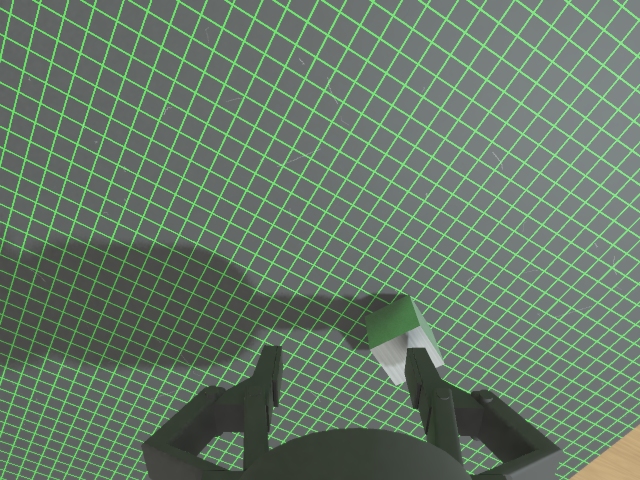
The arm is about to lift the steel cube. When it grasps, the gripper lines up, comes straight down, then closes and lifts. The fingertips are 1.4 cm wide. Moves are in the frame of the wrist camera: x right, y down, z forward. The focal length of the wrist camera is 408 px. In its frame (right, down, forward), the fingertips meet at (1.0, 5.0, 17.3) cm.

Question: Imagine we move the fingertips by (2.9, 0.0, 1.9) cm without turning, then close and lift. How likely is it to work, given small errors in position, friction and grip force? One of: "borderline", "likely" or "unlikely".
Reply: likely
